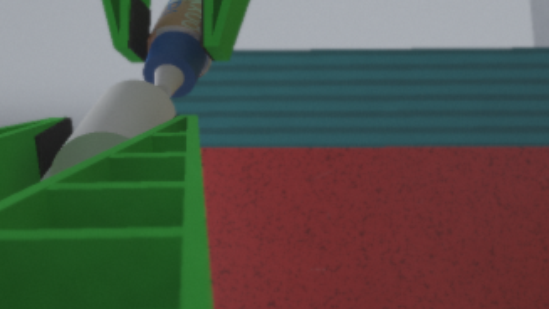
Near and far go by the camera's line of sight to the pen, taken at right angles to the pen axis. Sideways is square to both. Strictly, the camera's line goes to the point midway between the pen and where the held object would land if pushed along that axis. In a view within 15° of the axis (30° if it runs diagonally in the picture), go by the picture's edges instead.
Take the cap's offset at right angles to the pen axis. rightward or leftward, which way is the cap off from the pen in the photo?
leftward
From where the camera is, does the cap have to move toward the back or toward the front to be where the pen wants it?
front
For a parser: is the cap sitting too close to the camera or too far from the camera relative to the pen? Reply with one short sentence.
It is too far from the camera.
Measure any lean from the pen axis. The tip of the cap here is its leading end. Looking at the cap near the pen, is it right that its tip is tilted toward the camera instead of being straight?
No
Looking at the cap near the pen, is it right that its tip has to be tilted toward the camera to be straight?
Yes
